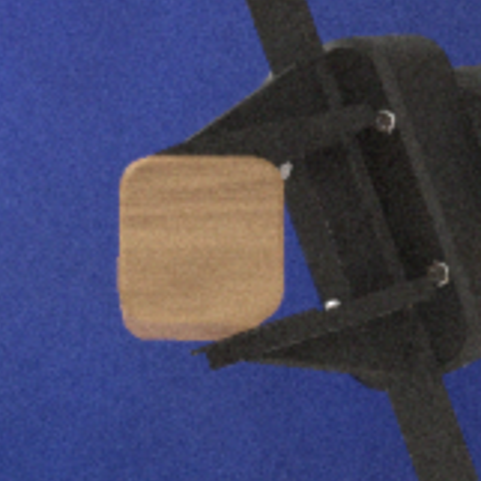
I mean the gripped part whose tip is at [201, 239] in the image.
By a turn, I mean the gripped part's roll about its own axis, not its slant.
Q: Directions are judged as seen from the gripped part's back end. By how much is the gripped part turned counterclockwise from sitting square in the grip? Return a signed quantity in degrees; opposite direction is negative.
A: 20
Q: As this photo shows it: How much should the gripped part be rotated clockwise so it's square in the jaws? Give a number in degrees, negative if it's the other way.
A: -20
